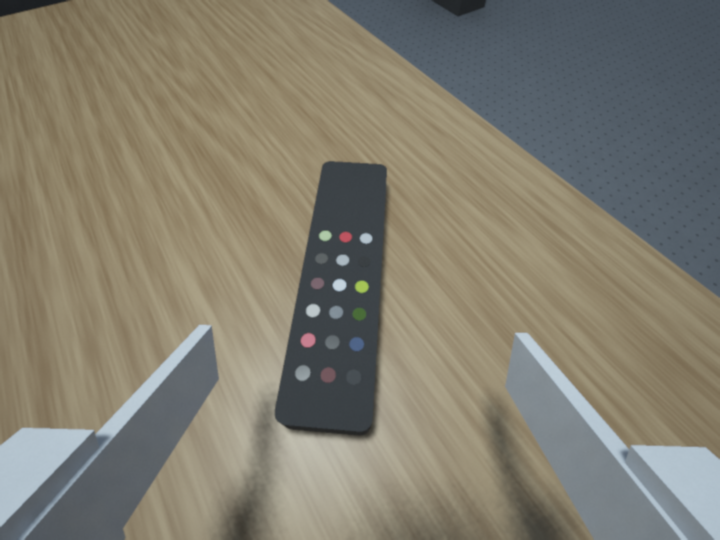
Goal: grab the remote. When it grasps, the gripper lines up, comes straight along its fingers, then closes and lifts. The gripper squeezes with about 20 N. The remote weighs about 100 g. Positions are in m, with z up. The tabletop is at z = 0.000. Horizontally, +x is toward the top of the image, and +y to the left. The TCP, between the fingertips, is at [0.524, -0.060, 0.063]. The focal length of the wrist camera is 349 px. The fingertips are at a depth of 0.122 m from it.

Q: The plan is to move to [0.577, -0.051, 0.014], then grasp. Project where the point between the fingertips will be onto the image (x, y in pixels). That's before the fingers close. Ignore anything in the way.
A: [344, 287]

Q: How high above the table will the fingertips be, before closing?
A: 0.014 m

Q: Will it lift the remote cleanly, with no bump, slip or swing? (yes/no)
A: yes

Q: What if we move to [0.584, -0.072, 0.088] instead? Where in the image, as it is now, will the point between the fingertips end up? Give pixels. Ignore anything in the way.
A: [394, 178]
